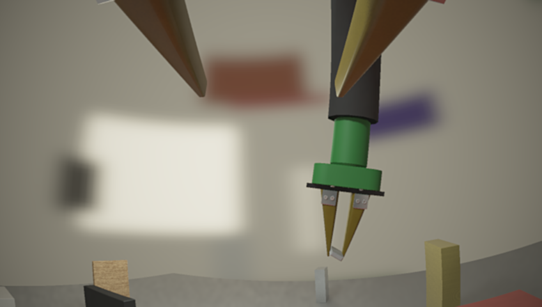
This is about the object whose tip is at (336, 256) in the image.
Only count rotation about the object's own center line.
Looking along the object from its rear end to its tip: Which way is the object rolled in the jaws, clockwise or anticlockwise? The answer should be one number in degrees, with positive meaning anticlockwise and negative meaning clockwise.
23
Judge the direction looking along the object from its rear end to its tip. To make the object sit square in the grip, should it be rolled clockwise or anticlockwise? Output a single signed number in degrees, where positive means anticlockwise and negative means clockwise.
-23
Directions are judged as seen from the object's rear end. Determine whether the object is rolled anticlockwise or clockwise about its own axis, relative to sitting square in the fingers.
Anticlockwise
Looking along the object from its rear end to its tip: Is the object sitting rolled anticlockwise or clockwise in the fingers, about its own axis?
Anticlockwise
